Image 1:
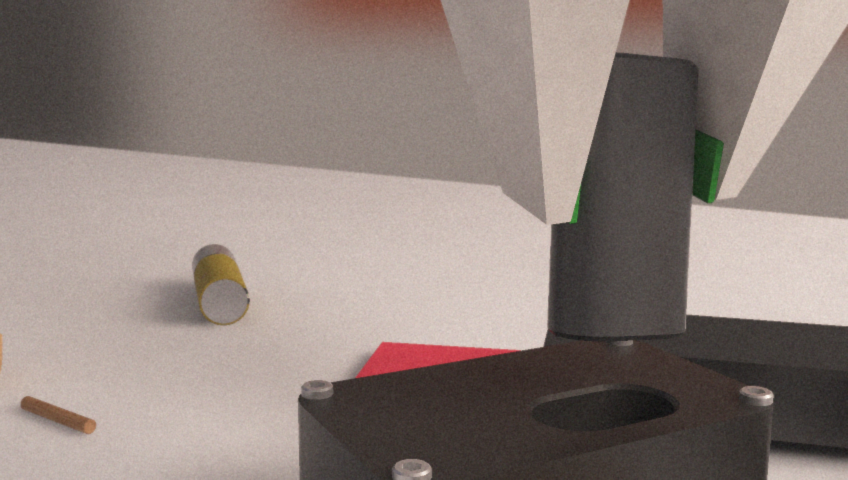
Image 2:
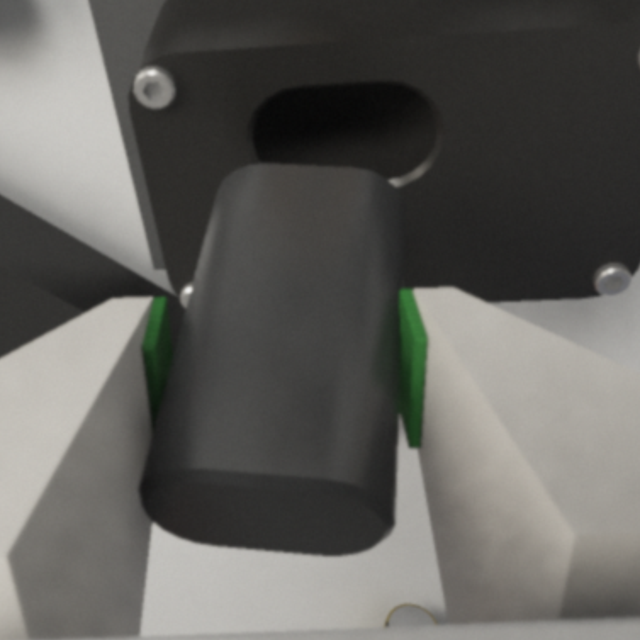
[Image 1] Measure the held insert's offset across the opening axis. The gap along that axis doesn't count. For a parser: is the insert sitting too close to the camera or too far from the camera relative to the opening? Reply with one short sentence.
It is too far from the camera.

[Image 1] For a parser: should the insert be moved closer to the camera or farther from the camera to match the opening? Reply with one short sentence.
It should be moved closer to the camera.

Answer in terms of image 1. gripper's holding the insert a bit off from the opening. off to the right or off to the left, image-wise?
to the right

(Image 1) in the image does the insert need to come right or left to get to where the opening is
left

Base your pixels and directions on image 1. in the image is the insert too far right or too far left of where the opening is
too far right

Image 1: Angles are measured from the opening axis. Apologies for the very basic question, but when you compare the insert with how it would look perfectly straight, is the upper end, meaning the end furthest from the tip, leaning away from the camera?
Yes

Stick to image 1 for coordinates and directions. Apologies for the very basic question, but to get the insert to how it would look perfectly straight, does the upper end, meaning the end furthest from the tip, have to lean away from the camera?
No
